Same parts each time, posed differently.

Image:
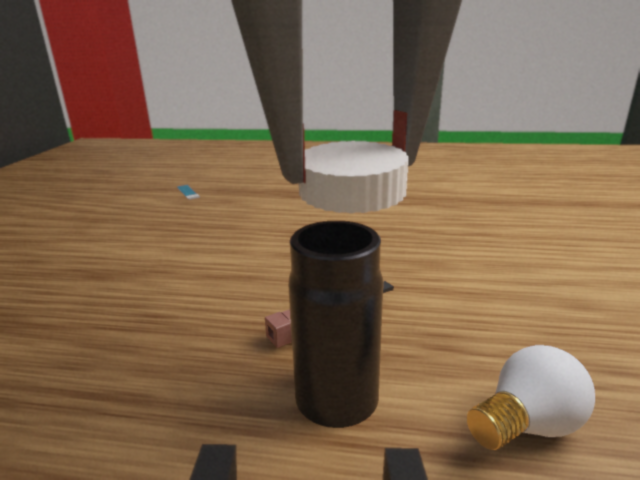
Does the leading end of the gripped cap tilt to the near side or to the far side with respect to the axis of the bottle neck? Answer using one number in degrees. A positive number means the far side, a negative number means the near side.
+3

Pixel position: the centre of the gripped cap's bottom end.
(352, 190)

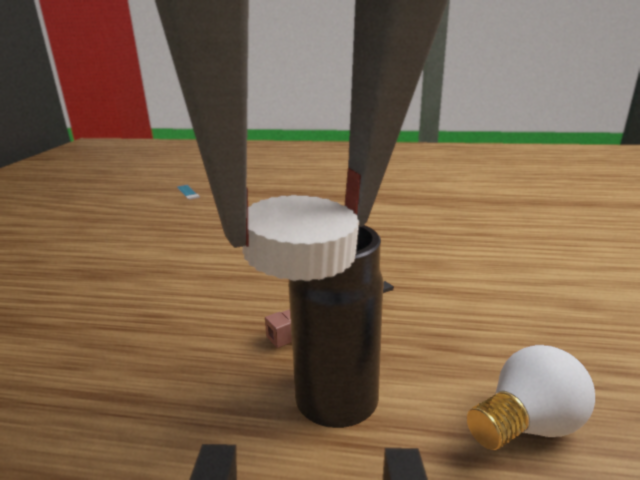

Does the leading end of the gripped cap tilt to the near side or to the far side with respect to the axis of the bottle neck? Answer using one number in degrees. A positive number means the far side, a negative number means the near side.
+2

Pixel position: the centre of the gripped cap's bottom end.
(299, 250)

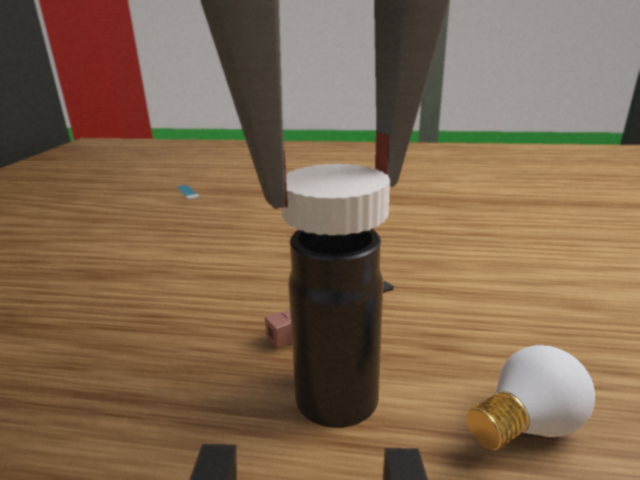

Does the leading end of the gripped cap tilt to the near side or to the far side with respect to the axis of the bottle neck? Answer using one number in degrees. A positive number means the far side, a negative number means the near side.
0

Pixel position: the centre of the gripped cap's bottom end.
(334, 212)

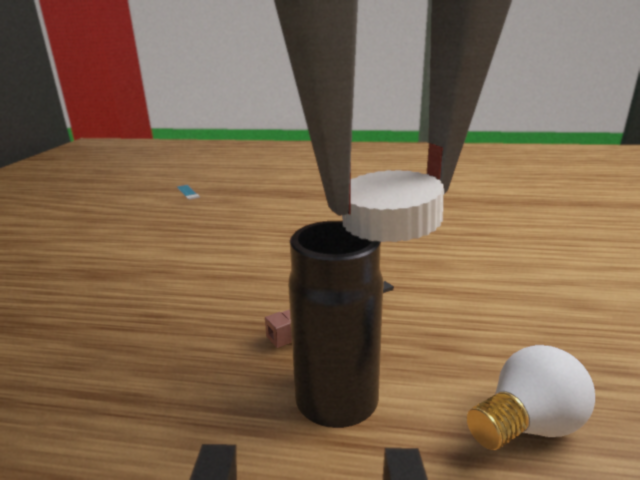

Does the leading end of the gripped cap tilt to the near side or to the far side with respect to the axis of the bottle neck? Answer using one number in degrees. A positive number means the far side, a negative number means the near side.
+3

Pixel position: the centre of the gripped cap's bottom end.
(391, 218)

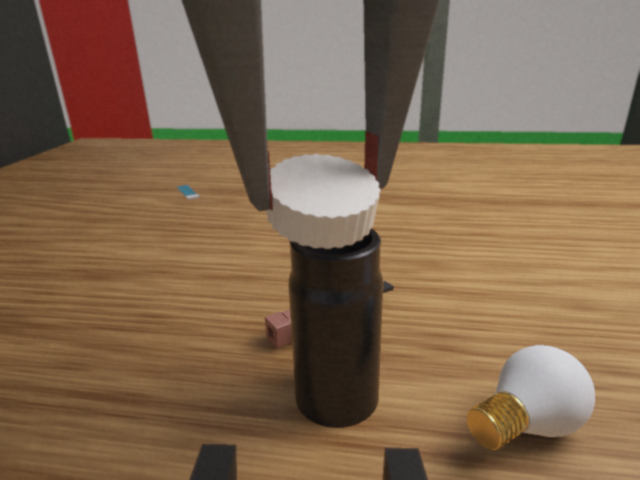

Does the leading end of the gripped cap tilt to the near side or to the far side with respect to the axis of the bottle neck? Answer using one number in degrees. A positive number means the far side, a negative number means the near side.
+14

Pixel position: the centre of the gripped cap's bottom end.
(320, 213)

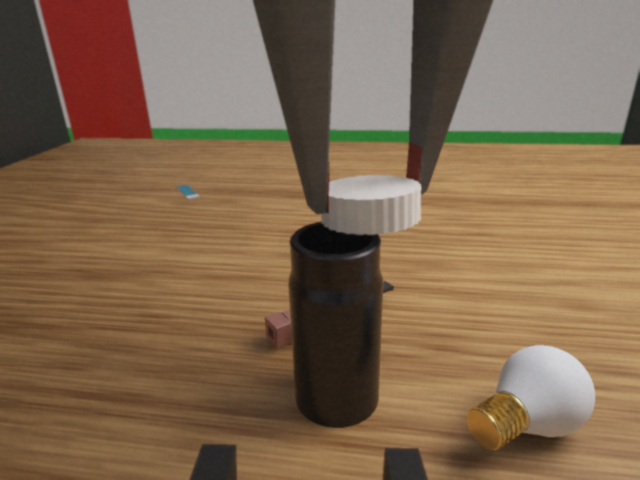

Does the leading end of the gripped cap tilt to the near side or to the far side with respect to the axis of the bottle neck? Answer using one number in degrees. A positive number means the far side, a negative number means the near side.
-5

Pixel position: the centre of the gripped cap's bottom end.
(370, 218)

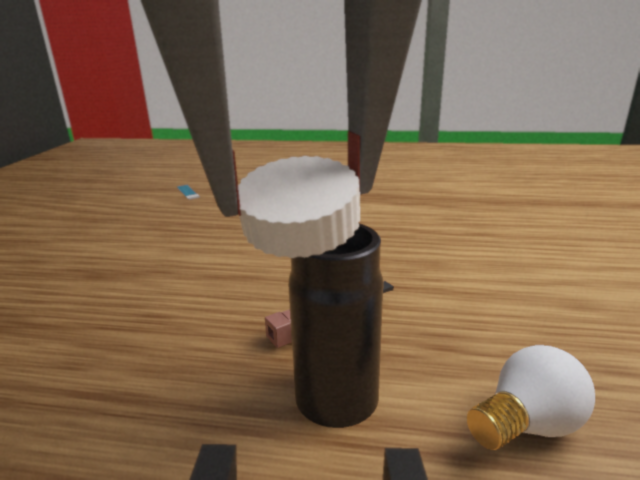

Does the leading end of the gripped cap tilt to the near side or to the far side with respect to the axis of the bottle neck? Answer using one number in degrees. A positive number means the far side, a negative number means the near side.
+13

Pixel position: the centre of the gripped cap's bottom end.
(301, 219)

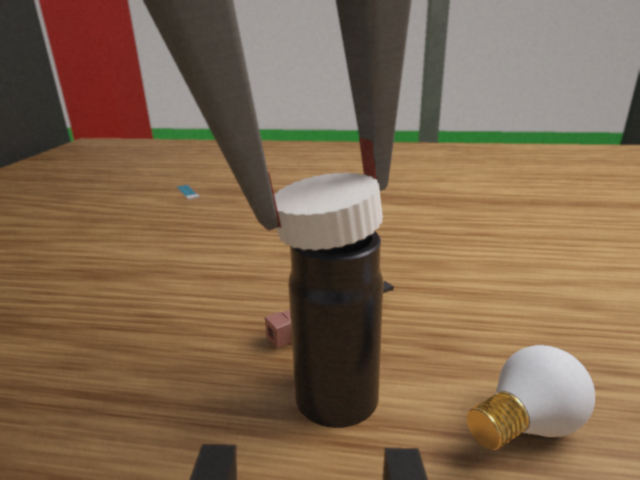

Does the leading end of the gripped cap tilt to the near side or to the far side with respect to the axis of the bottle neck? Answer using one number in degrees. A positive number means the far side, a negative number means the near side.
+1

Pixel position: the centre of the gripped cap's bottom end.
(329, 224)
